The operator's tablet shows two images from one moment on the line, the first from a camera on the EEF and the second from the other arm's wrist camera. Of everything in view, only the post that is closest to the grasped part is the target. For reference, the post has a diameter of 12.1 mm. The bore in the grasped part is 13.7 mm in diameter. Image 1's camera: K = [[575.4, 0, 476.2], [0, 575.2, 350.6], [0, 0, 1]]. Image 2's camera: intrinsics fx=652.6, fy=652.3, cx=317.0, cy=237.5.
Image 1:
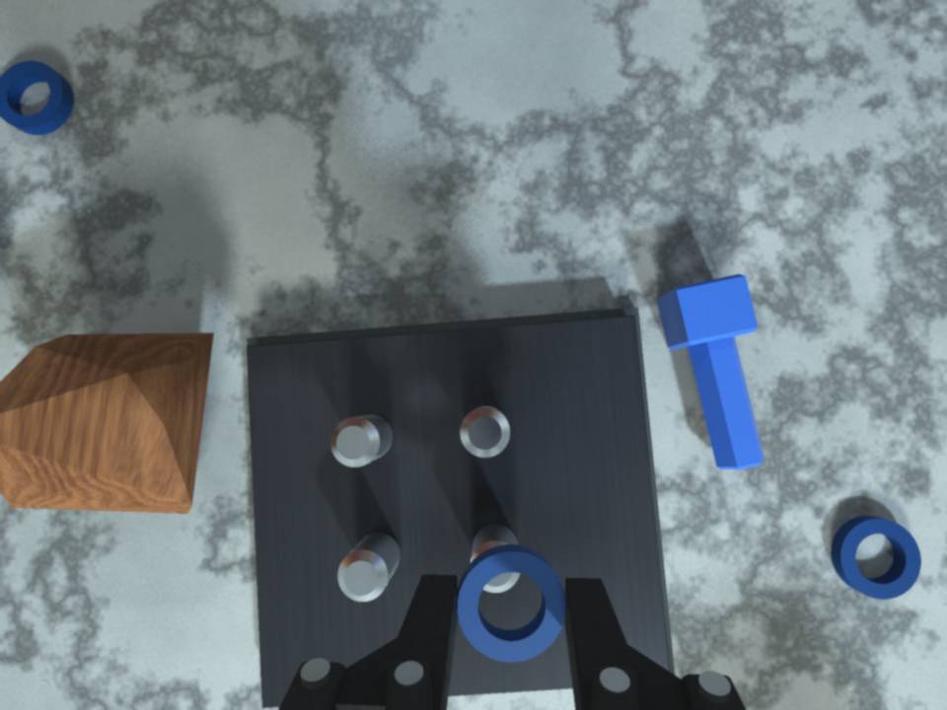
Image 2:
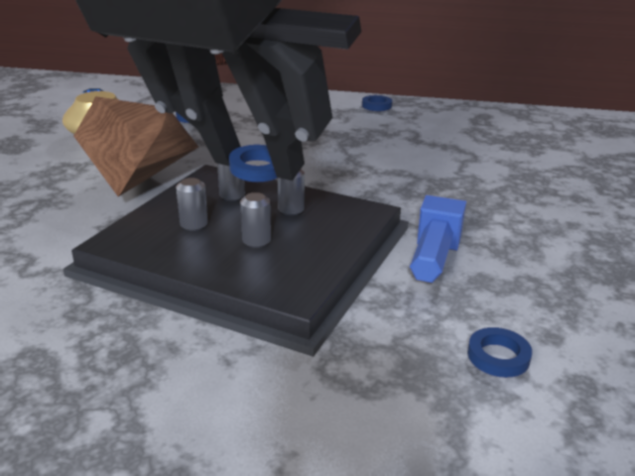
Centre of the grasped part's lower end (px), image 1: [509, 596]
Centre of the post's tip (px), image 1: [495, 569]
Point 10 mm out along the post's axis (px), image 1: [495, 582]
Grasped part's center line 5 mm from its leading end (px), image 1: [511, 606]
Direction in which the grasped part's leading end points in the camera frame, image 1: [-0.04, 0.03, 1.00]
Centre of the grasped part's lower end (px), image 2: [257, 168]
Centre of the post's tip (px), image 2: [255, 197]
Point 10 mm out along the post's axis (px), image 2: [254, 174]
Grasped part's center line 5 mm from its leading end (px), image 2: [257, 157]
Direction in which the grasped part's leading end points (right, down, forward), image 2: [-0.05, 0.82, 0.56]
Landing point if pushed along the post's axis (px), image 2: [258, 200]
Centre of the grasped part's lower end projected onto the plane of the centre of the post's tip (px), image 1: [508, 576]
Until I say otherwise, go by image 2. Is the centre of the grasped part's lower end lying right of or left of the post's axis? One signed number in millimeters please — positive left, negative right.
-1.5
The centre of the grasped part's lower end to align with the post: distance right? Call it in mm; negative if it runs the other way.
-1.5
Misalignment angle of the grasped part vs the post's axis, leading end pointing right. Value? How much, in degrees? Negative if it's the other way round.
-2
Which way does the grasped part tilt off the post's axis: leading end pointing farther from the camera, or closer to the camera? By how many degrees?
4 deg farther
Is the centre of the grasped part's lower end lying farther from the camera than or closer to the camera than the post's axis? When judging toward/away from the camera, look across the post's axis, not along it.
Closer
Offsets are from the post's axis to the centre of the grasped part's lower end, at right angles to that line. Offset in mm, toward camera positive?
3.0 mm
